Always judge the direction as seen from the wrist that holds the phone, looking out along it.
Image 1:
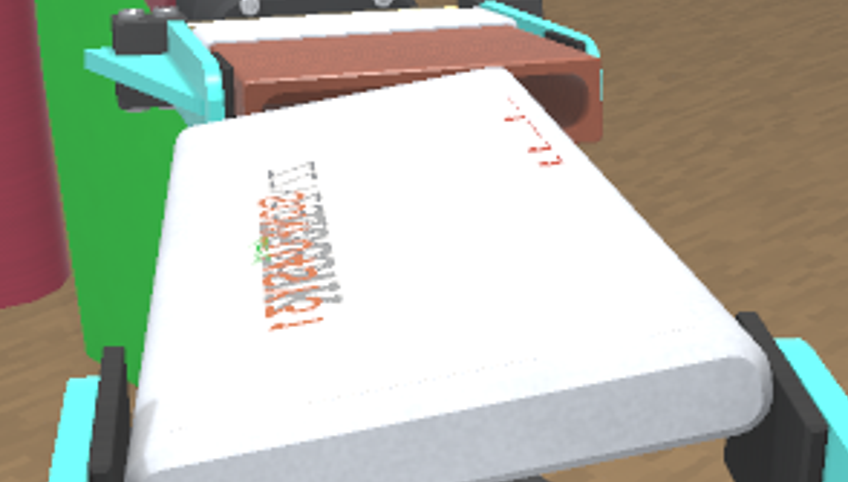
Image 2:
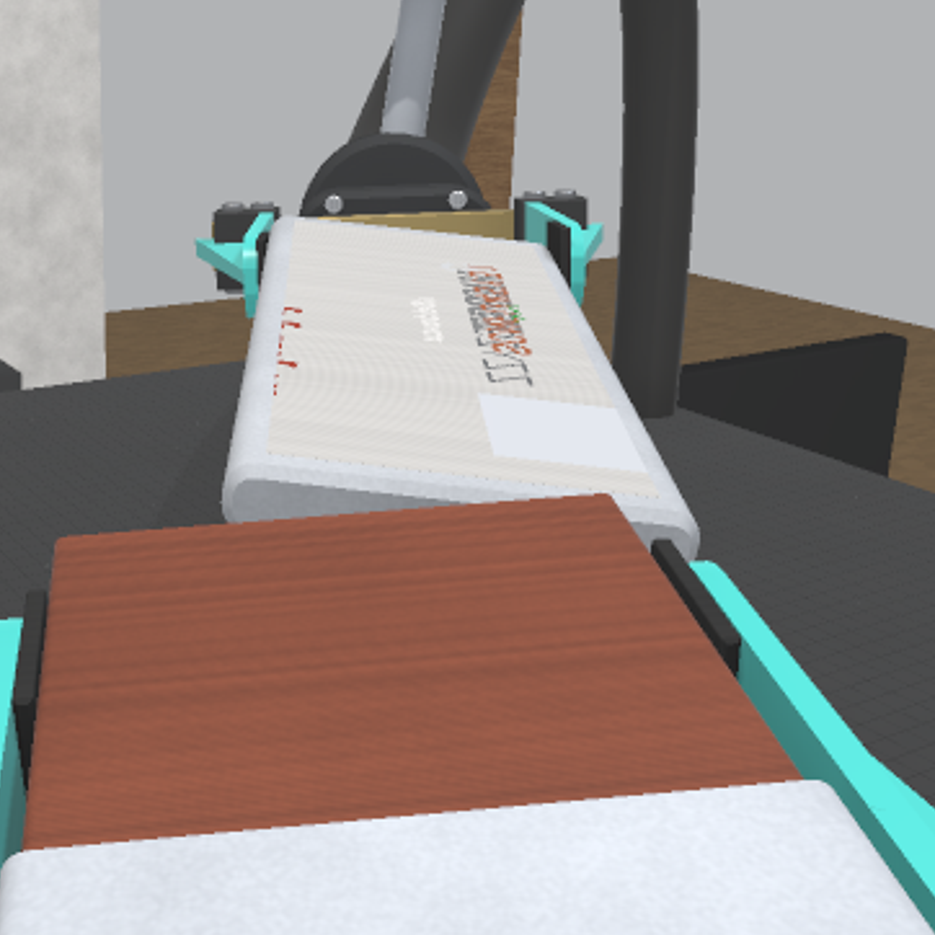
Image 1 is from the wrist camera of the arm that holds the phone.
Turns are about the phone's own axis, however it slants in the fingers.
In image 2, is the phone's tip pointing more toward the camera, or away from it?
Toward
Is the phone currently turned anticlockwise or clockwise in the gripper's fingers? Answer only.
Anticlockwise
